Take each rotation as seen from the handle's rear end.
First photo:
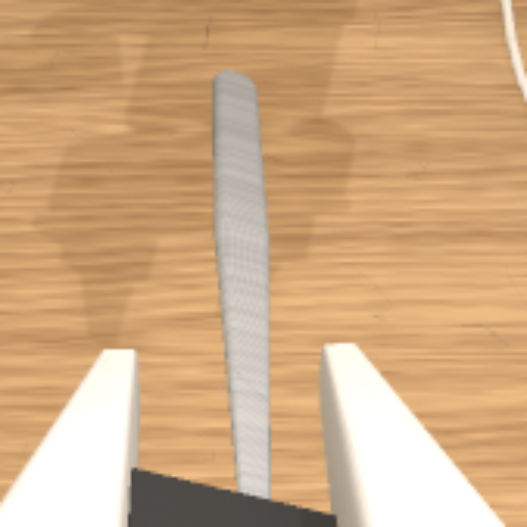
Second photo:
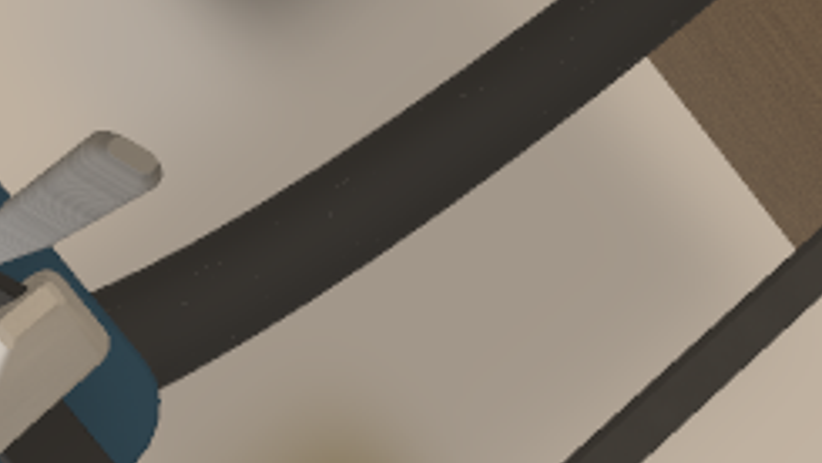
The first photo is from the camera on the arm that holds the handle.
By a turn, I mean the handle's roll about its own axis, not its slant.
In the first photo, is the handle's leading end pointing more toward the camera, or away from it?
Away

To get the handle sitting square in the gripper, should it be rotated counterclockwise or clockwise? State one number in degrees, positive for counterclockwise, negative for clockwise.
+20

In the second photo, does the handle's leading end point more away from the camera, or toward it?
Toward
